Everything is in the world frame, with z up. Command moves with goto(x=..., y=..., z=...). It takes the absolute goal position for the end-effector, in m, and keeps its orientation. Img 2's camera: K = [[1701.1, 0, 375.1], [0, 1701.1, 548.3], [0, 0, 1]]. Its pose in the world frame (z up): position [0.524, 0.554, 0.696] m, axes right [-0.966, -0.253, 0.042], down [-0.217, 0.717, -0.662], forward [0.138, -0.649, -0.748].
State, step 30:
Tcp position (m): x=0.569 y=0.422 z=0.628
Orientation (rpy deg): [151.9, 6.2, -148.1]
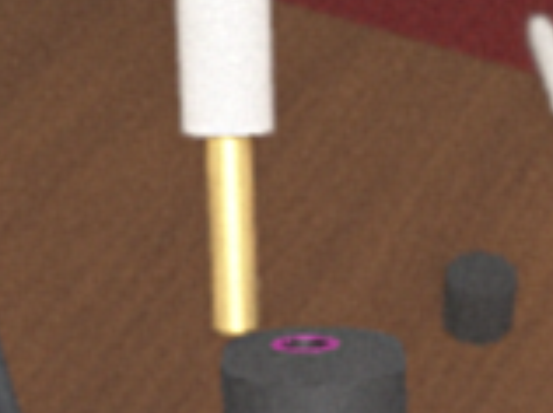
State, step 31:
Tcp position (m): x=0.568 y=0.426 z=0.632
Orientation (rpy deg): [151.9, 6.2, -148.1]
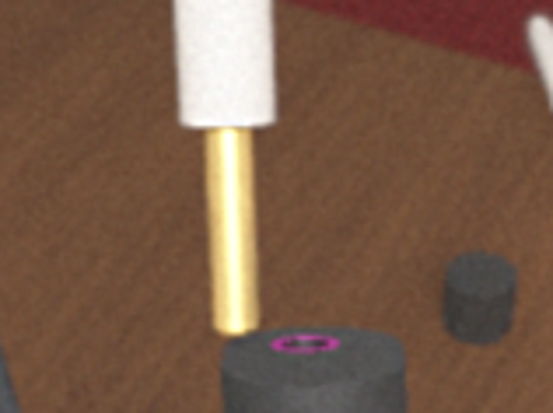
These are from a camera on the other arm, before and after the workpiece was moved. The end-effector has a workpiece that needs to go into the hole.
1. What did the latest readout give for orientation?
[151.9, 6.2, -148.1]
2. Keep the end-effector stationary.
goto(x=0.568, y=0.426, z=0.632)
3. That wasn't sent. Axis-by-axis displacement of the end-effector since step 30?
x=-0.001 y=0.004 z=0.004
